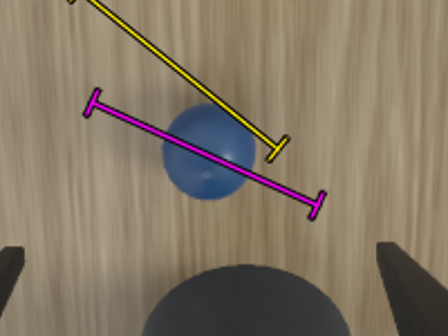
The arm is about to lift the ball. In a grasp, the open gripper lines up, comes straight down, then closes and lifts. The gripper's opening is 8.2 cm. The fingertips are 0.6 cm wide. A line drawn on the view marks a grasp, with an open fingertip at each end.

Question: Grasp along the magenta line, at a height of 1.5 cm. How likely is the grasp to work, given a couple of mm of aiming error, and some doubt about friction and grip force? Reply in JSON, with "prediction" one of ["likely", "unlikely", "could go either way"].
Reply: {"prediction": "likely"}
